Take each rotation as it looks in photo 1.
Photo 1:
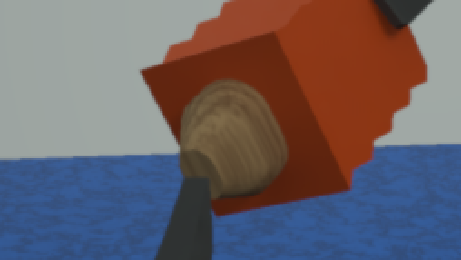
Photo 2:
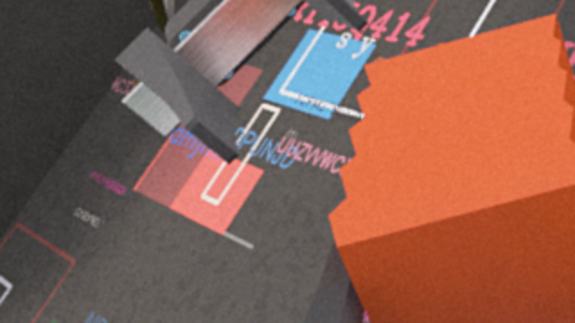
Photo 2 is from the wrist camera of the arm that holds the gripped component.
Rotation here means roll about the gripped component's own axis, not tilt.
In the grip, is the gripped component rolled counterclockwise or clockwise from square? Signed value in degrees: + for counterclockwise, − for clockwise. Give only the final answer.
-15.6
